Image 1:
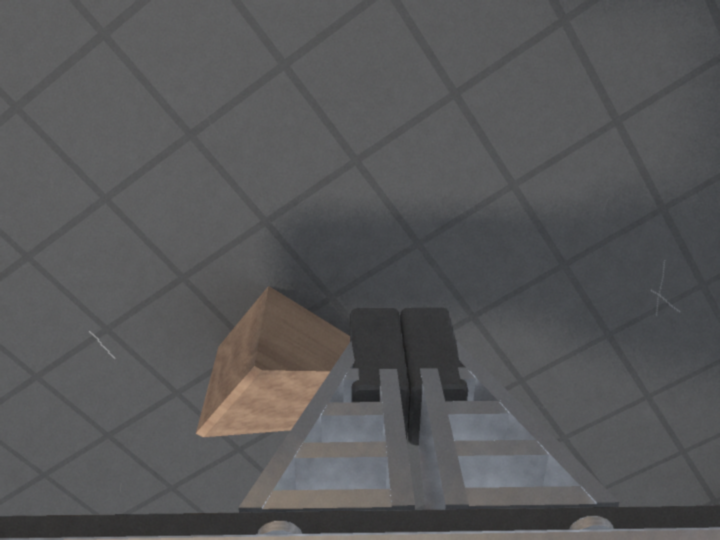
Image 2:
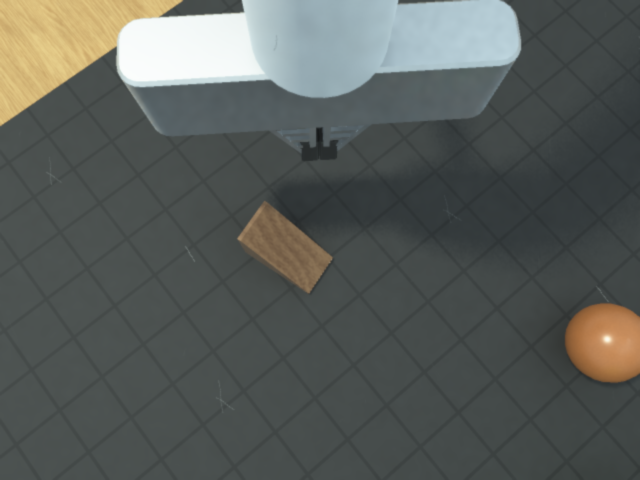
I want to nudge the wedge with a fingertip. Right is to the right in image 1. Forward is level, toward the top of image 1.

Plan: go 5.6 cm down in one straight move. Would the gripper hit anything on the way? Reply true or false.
true
